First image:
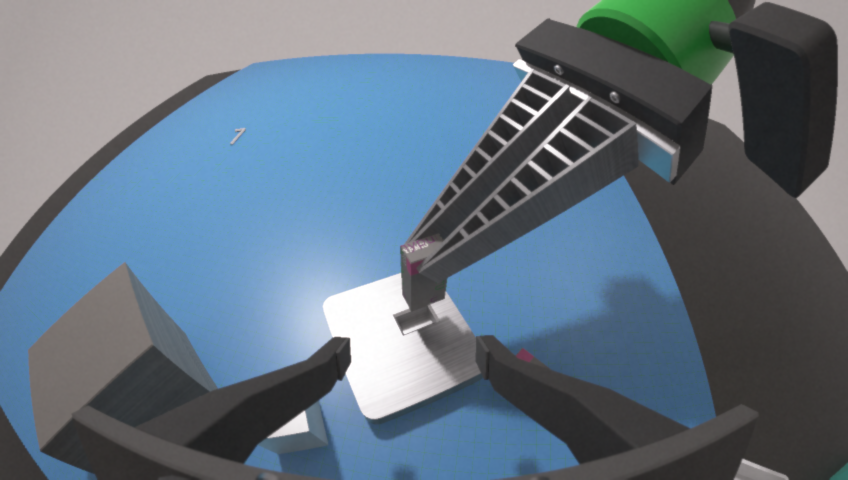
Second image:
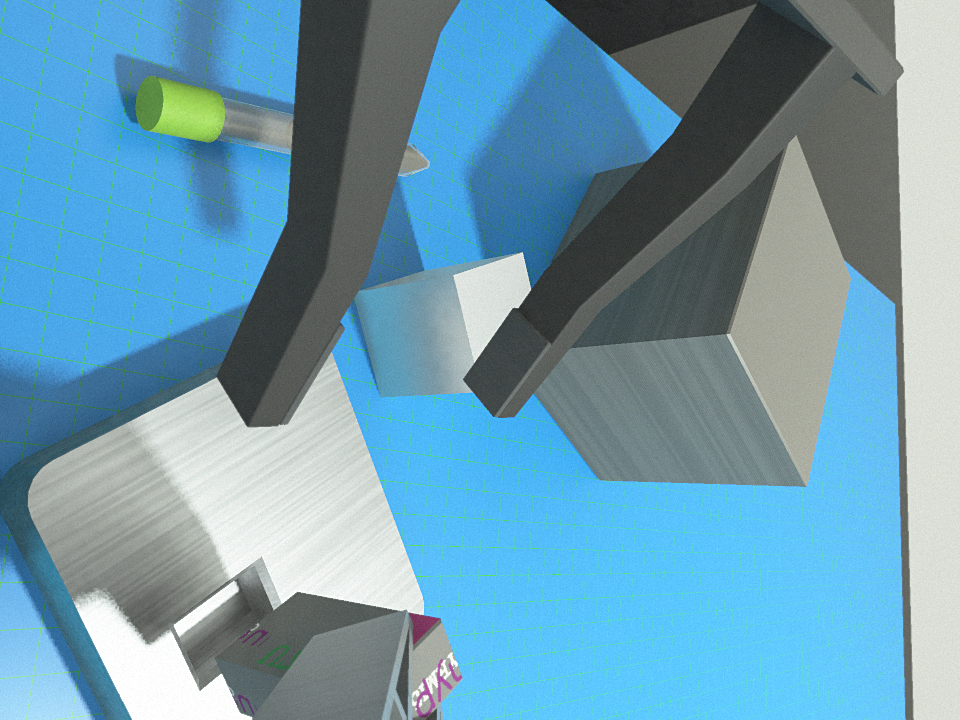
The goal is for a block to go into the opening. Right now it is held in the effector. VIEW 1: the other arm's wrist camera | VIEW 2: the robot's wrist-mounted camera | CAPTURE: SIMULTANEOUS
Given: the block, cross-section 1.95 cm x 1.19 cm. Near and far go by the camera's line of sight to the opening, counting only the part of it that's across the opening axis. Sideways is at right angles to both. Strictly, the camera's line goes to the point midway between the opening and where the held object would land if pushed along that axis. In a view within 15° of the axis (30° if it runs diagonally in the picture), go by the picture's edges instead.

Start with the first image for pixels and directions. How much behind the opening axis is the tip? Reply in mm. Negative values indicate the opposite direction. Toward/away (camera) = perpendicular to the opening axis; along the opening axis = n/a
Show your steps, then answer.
The first image: tip at (423, 297), opening at (416, 317)
The second image: tip at (268, 649), opening at (231, 621)
Let g be the gap along the axis, d the offset away from the first image's camera, and s the offset to the right in the first image
s ≈ 3.9 mm
In the first image it looks 10.9 mm out along the axis: 0.52 g + 0.85 d - 0.02 s = 10.9
In the second image it looks 3.3 mm across the axis (down is positive): 0.93 d + 0.36 s = 3.3
Solving: g = 17.8 mm, d = 2.0 mm
Final answer: 2.0

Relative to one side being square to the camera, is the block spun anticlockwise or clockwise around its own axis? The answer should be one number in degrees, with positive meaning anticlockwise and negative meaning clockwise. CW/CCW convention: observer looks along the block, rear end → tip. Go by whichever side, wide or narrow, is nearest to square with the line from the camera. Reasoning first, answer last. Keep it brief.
Across its tip, its midline runs from (407, 303) to (438, 291)
Square to the camera, that would run from (405, 296) to (440, 298)
So it's rolled about 27° anticlockwise
Final answer: 27
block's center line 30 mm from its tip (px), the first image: (424, 259)
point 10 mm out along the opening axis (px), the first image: (415, 308)
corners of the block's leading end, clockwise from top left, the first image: (403, 295), (434, 284), (443, 299), (411, 311)
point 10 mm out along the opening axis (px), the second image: (261, 628)
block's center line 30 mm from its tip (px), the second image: (378, 679)
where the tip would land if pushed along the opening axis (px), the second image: (214, 635)
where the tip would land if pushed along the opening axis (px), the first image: (422, 314)
